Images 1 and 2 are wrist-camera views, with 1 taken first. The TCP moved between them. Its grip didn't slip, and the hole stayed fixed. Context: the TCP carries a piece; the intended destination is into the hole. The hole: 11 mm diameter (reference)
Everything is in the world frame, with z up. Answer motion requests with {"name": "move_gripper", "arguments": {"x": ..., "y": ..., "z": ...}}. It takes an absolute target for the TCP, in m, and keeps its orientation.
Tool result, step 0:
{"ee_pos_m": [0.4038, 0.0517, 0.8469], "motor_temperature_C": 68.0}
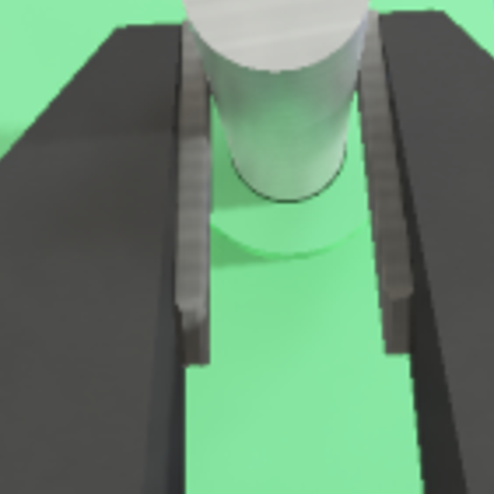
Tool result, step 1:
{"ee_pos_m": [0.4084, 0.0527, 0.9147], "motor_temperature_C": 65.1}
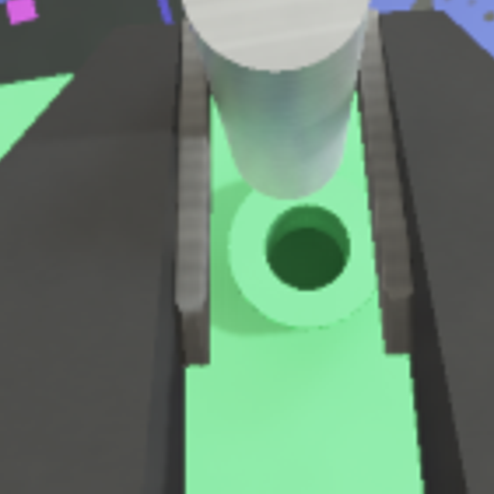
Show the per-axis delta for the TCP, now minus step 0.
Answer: [0.0046, 0.0010, 0.0678]
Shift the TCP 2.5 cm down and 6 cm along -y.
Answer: {"name": "move_gripper", "arguments": {"x": 0.4084, "y": -0.0073, "z": 0.8897}}
